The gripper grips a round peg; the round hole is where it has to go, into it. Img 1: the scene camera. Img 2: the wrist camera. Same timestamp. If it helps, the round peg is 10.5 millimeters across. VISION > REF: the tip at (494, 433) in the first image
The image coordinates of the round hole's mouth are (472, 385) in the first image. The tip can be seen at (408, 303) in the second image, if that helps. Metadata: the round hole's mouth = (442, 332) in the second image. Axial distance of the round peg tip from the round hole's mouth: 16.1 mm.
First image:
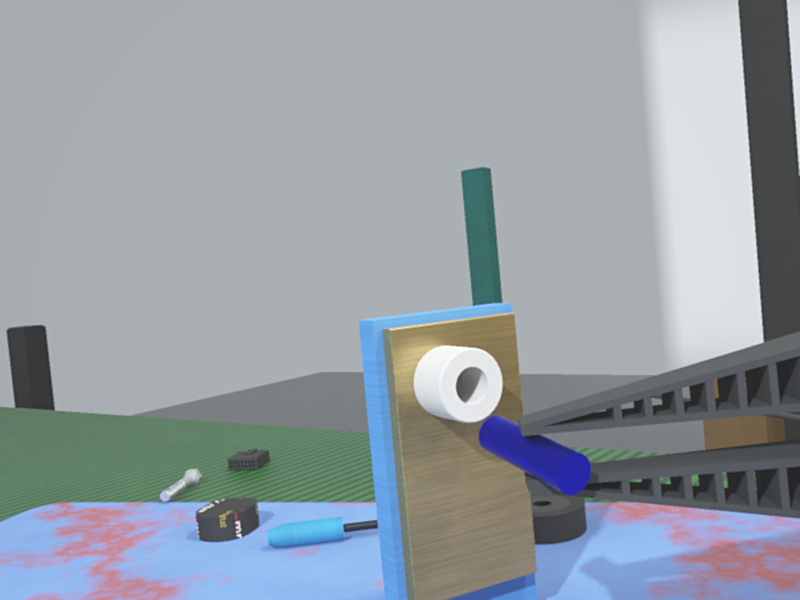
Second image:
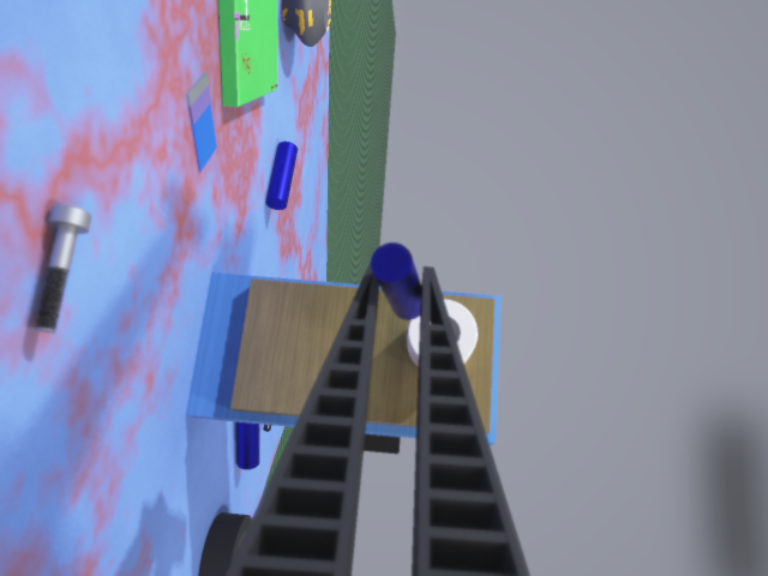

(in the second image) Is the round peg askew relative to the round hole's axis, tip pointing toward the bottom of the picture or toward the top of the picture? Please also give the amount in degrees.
Down, 1°
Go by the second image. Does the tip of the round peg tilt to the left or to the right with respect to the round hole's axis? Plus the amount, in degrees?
Right, 8°
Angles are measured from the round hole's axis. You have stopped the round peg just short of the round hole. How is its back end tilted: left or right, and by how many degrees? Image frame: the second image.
Left, 8°
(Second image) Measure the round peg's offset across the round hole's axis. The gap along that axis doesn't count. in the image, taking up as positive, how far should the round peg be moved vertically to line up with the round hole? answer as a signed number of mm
-5 mm
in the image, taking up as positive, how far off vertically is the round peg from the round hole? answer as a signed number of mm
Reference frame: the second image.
+5 mm
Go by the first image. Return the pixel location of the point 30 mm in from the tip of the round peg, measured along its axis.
(562, 467)
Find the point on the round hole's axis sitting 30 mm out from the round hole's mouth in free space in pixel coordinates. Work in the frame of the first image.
(532, 395)
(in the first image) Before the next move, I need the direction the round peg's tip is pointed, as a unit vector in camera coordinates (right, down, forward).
[-0.46, -0.14, 0.88]
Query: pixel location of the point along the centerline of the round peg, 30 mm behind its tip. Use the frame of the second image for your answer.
(394, 268)
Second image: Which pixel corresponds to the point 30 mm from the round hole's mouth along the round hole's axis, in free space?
(450, 306)
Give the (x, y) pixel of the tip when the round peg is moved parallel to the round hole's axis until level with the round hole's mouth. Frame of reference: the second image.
(407, 317)
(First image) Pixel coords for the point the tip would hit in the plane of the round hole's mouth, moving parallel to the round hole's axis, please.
(464, 426)
